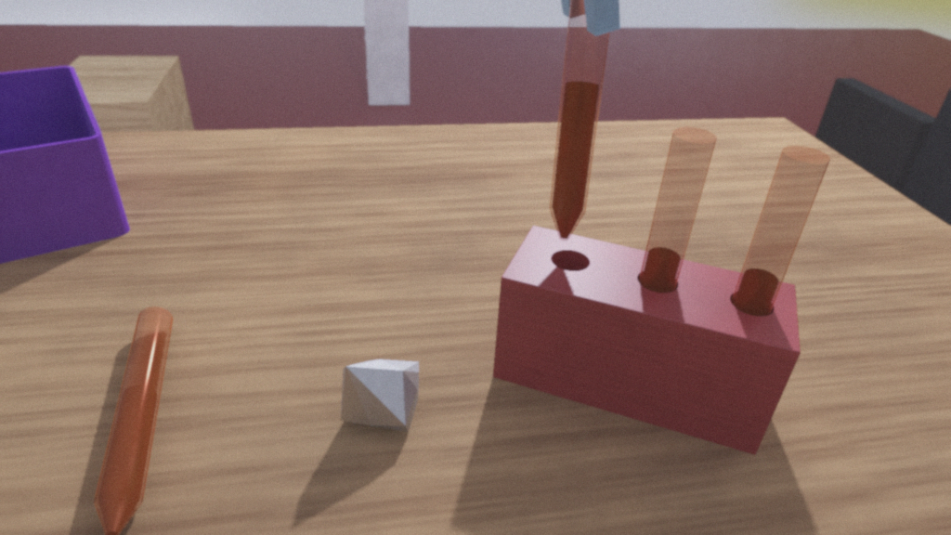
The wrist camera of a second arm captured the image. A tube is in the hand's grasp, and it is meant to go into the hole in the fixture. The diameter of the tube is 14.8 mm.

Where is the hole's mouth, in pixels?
[570, 260]
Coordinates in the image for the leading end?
[563, 239]
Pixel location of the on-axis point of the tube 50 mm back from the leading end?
[577, 120]
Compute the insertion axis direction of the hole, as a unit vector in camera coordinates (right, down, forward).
[-0.05, 0.83, 0.56]
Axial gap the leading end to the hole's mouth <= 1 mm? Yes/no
No
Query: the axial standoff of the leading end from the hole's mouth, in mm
8 mm
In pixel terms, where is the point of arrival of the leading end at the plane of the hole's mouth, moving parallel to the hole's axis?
[561, 254]
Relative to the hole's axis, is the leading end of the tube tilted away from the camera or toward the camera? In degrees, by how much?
Toward, 6.0°
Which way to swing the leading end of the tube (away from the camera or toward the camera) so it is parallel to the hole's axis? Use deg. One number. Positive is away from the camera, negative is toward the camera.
6.0
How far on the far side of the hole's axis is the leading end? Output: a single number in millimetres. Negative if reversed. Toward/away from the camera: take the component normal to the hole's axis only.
3
